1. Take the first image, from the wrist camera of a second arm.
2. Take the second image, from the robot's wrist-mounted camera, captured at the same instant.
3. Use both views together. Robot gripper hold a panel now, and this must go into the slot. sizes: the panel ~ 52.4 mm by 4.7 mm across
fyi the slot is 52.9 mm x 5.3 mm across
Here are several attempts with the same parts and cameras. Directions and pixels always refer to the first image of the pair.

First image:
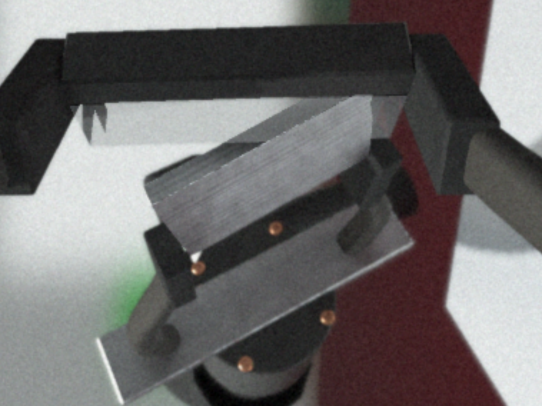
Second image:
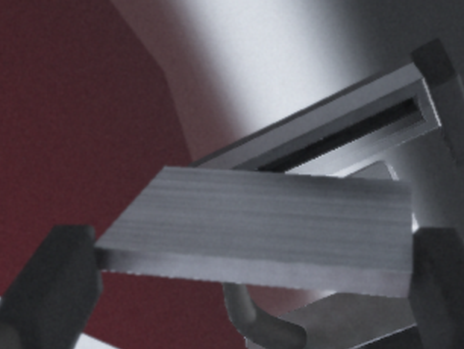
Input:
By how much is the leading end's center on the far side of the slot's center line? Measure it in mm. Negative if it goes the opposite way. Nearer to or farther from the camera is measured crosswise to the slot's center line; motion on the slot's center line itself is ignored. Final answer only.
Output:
-1.5
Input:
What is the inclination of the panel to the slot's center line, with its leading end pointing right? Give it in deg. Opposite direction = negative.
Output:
-6.8
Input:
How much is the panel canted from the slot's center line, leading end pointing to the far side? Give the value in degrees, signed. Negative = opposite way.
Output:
-1.6
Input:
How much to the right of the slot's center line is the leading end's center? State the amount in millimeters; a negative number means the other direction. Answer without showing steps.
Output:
4.5
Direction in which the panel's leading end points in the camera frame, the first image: [-0.14, -0.48, -0.86]
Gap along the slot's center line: 3.3 mm

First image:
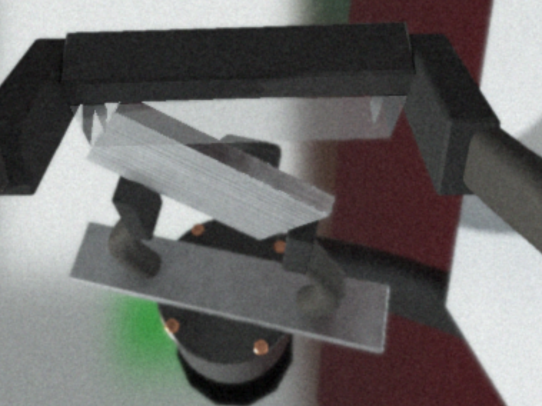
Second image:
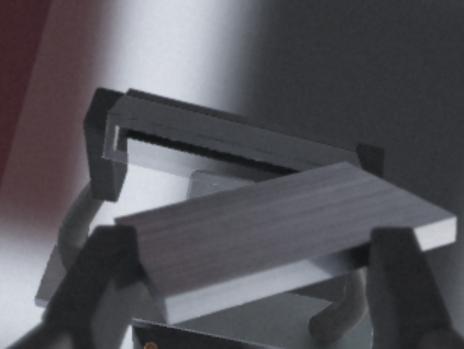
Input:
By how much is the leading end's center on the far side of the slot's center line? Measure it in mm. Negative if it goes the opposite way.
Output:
-2.2
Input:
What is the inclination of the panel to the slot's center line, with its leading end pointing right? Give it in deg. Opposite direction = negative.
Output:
22.4
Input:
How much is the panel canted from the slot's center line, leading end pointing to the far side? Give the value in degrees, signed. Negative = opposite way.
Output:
-10.3
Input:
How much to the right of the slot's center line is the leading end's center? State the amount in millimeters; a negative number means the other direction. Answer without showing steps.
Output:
-2.2
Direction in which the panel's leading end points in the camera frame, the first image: [0.37, -0.34, -0.86]
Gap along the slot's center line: 12.4 mm
